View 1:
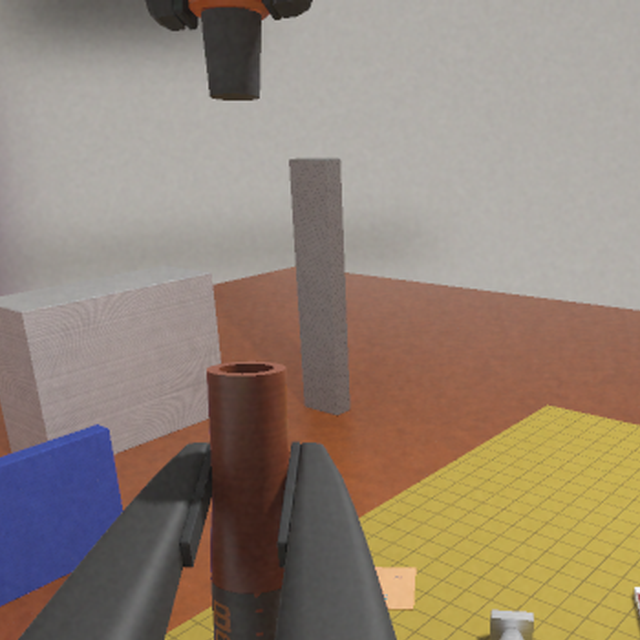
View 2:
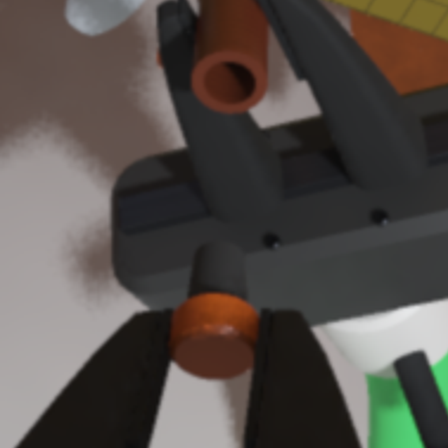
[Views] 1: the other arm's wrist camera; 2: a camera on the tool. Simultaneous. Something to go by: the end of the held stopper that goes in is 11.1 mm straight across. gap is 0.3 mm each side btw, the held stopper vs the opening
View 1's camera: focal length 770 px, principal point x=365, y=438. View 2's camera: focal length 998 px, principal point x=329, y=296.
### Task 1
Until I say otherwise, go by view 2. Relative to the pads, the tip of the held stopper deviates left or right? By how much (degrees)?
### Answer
Left, 2°
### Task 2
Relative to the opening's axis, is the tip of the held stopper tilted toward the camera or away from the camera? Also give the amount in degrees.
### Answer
0°
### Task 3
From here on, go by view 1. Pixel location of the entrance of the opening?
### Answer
x=246, y=368
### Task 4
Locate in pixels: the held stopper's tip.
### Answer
x=234, y=97
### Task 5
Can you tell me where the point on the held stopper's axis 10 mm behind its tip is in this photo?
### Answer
x=232, y=40
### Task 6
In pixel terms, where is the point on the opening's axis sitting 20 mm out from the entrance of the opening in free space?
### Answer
x=242, y=272
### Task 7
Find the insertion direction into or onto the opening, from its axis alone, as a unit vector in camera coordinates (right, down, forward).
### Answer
[0.00, 0.96, 0.27]
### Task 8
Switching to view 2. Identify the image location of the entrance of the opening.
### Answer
x=229, y=83
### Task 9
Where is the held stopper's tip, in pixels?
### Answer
x=219, y=258
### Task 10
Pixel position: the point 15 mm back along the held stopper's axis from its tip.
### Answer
x=216, y=320
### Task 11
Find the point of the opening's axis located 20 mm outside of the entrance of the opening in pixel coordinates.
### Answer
x=226, y=142
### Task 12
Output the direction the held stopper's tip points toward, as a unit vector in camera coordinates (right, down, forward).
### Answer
[-0.03, -0.76, 0.65]
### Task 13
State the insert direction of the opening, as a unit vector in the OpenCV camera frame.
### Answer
[-0.03, -0.76, 0.65]
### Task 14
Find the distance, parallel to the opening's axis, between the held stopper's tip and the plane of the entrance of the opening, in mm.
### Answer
53 mm
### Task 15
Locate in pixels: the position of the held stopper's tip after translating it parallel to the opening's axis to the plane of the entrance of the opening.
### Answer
x=229, y=83
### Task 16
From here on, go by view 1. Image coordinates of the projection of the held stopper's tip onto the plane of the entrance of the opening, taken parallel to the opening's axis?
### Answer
x=246, y=368
